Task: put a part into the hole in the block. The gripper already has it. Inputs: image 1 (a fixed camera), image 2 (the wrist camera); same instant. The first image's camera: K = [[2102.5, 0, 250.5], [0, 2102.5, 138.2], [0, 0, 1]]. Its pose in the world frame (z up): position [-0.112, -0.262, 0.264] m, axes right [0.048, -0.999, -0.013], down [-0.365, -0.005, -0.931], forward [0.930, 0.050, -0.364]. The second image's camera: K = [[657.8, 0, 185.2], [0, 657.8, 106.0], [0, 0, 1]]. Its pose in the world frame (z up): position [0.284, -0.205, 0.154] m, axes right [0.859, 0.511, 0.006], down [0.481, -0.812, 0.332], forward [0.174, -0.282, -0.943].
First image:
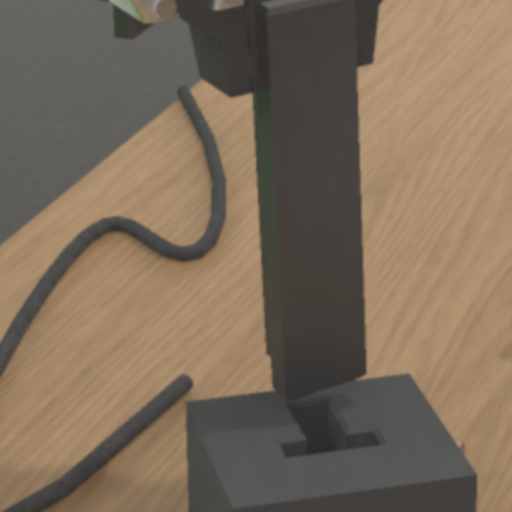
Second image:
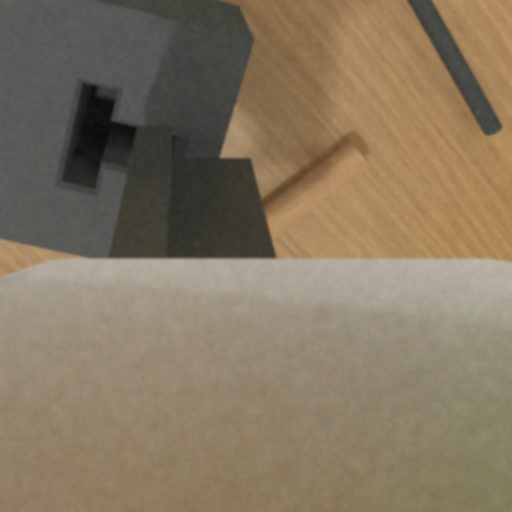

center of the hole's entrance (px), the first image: (321, 425)
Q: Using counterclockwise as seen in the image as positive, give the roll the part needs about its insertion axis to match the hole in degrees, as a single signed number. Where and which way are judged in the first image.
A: -14
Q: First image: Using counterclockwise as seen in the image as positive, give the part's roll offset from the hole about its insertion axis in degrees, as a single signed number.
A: 14
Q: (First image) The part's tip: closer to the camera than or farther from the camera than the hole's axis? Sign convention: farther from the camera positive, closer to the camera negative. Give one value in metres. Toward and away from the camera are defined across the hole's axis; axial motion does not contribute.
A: +0.013
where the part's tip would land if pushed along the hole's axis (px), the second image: (193, 162)
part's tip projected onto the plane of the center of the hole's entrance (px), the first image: (304, 396)
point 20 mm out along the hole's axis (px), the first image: (321, 344)
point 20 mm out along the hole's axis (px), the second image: (115, 194)
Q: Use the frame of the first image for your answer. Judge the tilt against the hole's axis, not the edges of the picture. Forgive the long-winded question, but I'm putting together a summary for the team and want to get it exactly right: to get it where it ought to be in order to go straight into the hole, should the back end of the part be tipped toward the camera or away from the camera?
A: Away
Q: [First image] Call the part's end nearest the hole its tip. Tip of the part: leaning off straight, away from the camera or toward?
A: Away
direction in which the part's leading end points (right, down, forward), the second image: [0.00, -0.29, 0.96]
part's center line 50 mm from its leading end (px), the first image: (294, 170)
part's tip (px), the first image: (304, 372)
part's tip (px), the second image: (194, 175)
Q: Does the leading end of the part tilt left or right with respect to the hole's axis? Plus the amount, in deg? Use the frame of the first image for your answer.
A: right, 2 degrees
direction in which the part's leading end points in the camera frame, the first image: [0.05, 0.92, 0.39]
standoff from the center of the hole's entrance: 0.006 m
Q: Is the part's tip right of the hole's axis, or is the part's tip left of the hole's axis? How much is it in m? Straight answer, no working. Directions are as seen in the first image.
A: left, 0.004 m
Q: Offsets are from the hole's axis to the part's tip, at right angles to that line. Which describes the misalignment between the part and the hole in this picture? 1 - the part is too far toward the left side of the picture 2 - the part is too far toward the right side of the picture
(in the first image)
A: 1
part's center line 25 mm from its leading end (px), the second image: (196, 239)
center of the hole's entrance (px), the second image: (124, 147)
